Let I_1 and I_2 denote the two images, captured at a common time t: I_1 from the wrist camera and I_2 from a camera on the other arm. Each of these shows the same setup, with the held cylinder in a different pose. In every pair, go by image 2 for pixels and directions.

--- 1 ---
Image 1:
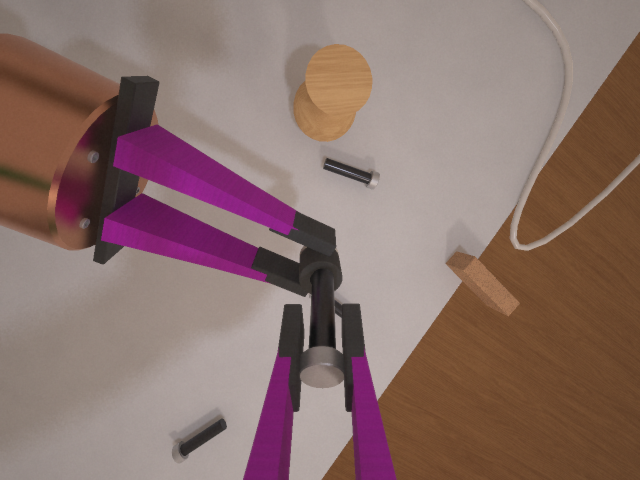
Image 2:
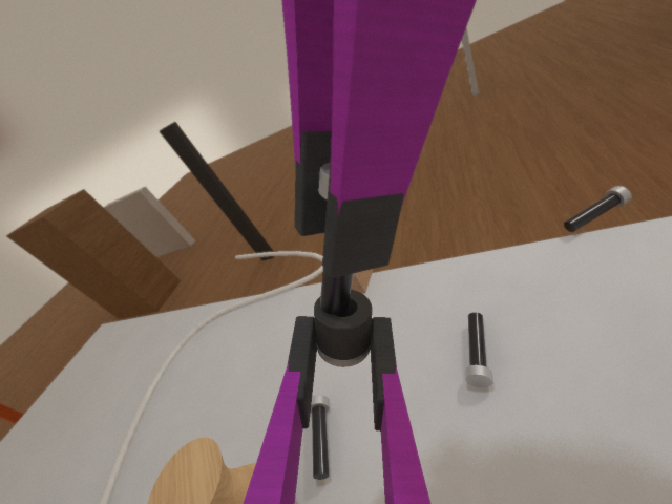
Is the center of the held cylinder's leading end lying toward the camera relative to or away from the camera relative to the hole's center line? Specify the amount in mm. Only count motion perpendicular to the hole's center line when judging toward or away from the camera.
0 mm

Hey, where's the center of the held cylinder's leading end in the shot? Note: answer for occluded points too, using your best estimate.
[334, 304]

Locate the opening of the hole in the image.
[342, 306]

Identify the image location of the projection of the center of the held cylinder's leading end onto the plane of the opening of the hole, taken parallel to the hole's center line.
[334, 307]

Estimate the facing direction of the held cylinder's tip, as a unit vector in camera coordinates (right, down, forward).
[-0.09, 0.83, 0.56]

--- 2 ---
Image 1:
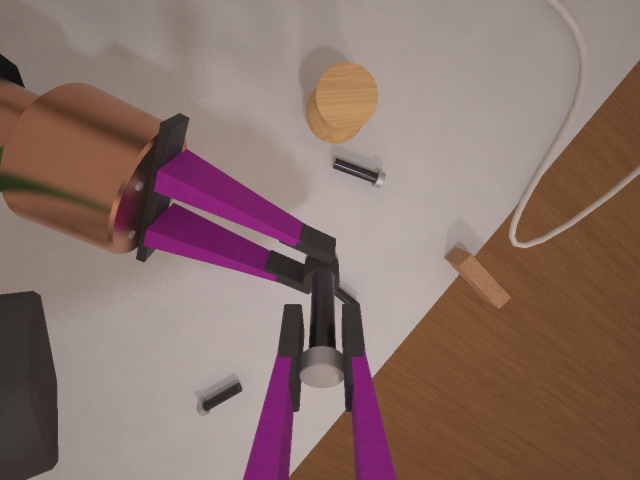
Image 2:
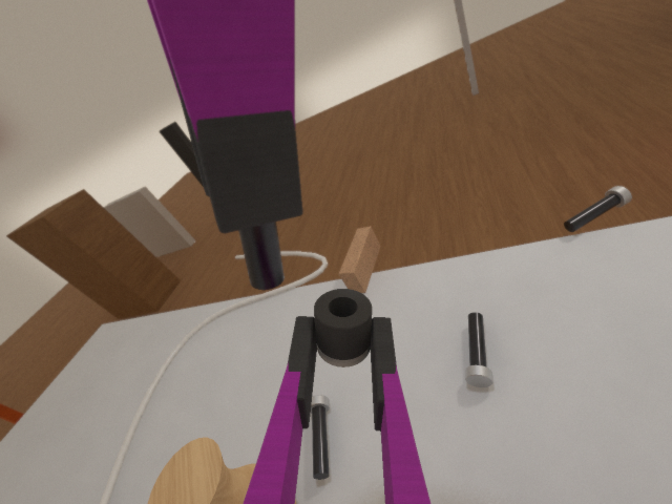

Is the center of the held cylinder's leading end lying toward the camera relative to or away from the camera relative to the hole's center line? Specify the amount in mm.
toward, 7 mm

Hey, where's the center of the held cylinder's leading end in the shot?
[267, 279]

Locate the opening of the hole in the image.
[342, 306]

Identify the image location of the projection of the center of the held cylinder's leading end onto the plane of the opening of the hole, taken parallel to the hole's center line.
[275, 326]

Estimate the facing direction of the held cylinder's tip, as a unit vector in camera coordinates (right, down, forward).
[0.02, 0.84, 0.55]

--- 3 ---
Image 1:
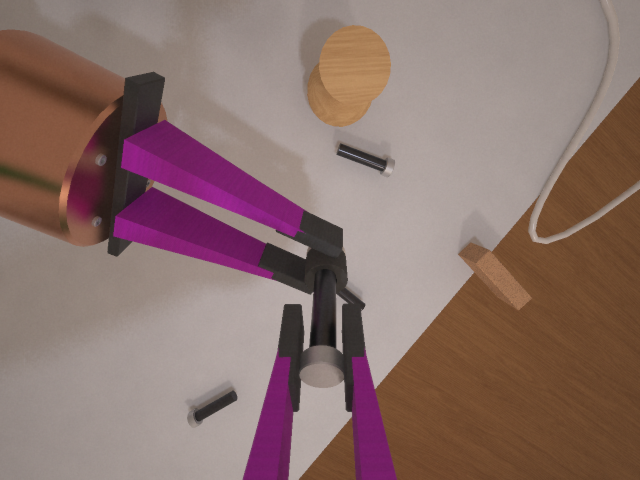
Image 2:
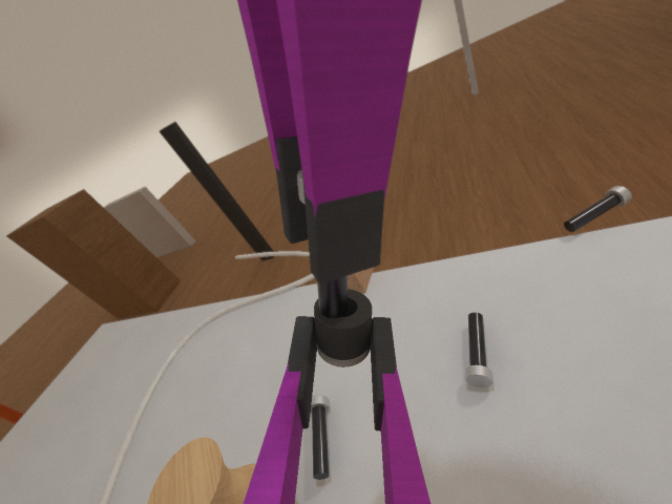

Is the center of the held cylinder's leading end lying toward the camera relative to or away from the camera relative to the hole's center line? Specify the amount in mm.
toward, 2 mm

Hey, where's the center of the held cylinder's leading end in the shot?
[333, 307]

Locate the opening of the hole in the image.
[342, 306]

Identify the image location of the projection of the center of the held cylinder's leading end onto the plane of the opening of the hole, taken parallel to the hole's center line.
[333, 310]

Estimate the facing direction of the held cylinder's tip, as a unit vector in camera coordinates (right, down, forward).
[0.03, 0.82, 0.57]

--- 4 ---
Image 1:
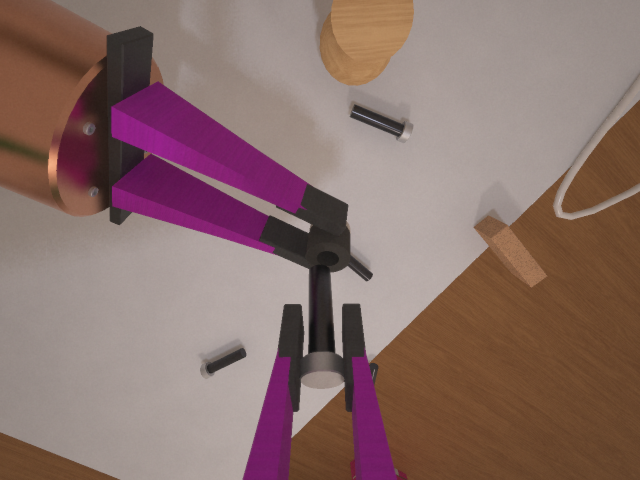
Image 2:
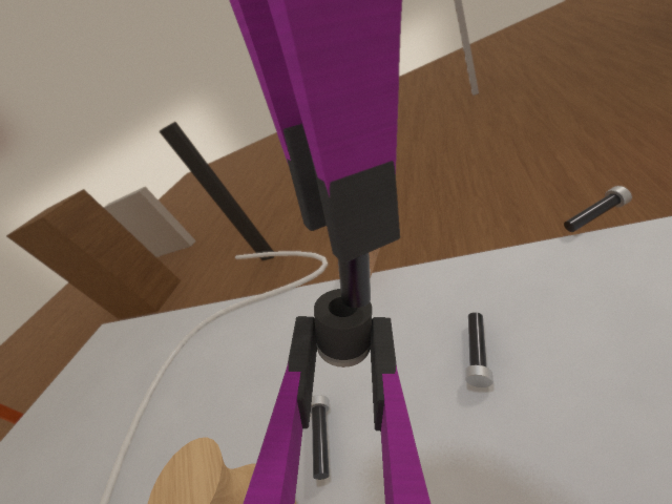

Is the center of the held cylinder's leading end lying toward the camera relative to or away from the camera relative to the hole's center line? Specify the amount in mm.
toward, 2 mm

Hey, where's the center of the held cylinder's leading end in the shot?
[356, 298]

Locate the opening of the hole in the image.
[342, 306]

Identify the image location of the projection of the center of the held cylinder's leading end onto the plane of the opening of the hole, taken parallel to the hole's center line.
[355, 309]

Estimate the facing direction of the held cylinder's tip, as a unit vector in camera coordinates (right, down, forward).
[0.08, 0.88, 0.47]
